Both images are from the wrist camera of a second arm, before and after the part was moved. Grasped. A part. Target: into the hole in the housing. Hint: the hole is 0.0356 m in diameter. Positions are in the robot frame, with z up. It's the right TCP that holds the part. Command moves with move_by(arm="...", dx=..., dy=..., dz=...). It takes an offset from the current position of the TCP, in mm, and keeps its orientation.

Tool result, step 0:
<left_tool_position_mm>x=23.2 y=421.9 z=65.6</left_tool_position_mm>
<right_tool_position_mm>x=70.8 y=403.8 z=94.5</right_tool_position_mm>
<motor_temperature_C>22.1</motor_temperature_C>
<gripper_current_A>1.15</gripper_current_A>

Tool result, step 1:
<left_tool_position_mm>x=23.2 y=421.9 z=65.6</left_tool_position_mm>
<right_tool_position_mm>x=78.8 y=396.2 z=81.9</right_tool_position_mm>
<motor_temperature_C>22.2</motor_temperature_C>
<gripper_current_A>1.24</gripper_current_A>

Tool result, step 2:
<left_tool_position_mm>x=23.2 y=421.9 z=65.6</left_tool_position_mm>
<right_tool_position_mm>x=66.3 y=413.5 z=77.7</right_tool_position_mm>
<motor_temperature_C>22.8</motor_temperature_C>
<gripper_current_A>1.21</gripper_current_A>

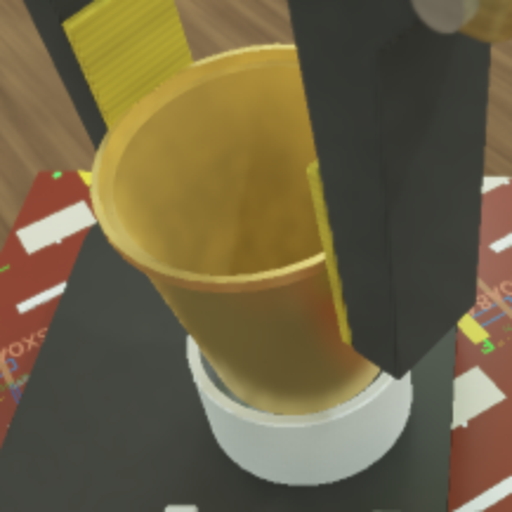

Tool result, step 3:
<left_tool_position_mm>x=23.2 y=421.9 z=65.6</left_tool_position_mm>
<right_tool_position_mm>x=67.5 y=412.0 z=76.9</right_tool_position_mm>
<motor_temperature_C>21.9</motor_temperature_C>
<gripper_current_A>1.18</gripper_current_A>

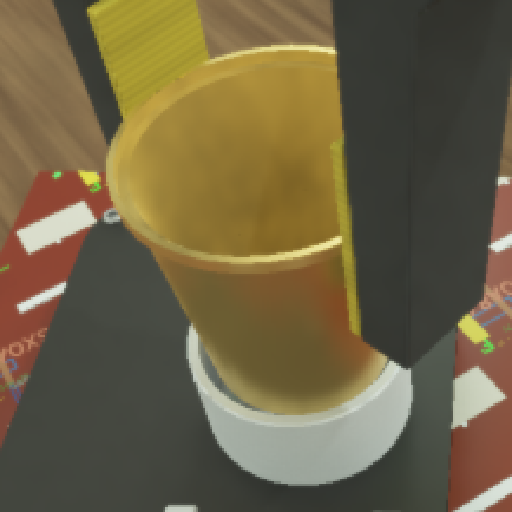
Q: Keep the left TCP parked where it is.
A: move_by(arm="left", dx=0.0, dy=0.0, dz=0.0)
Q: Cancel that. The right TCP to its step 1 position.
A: move_by(arm="right", dx=11.3, dy=-15.8, dz=5.0)
